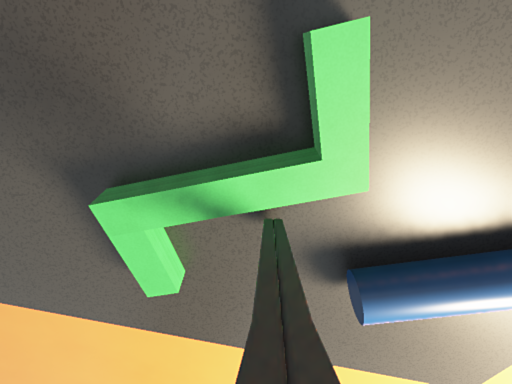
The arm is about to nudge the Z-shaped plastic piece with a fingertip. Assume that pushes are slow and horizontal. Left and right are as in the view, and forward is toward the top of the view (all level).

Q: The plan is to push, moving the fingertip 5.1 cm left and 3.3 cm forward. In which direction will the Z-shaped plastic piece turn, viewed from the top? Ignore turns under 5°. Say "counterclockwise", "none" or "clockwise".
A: clockwise
